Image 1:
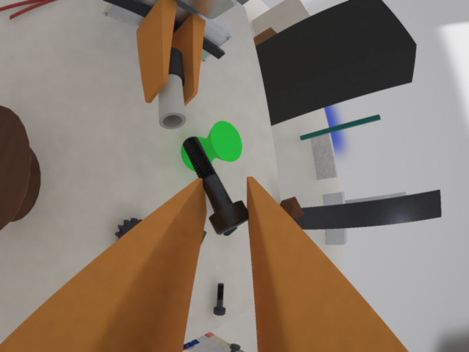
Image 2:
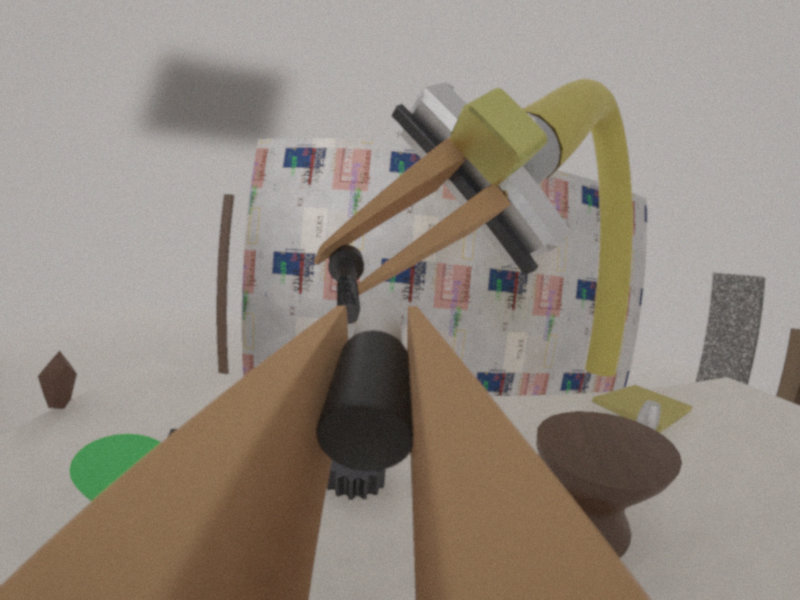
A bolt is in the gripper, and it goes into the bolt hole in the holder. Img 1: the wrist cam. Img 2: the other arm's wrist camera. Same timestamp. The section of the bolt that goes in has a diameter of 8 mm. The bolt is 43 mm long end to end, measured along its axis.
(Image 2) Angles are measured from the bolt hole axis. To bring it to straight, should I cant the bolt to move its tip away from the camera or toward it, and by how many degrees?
Tip toward the camera, 10°
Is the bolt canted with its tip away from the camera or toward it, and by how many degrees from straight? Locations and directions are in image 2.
Tip away from the camera, 10°
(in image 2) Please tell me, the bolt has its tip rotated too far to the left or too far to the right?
Too far to the right.
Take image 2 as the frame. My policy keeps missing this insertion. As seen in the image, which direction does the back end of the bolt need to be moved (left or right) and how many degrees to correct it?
Right, 12 degrees
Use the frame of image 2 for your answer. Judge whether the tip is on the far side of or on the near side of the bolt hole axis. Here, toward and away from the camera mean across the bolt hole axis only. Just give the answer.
Far side
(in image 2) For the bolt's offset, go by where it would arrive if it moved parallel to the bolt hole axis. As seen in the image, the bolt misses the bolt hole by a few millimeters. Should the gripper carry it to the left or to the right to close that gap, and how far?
To the right, 9 mm
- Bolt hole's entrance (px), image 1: (172,121)
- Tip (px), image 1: (190,141)
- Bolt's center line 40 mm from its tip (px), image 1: (231,220)
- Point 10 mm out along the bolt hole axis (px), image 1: (174,140)
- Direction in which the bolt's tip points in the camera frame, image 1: [-0.47, -0.83, 0.29]
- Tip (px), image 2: (348,314)
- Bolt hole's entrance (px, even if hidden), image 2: (380,317)
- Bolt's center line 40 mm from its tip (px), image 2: (346,262)
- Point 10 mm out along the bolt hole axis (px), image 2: (381,305)
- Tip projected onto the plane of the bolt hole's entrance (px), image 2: (345,323)
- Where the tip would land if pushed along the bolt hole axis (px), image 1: (188,129)
